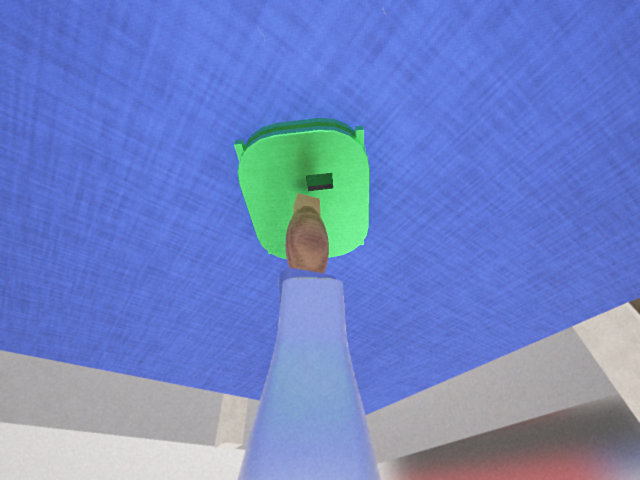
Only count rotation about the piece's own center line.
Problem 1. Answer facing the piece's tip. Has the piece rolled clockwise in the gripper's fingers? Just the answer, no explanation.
No

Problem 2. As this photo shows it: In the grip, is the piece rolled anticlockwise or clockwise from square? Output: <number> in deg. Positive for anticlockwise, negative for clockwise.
-18

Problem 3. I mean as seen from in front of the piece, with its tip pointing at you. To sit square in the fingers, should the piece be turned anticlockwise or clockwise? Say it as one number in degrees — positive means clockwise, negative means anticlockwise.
18
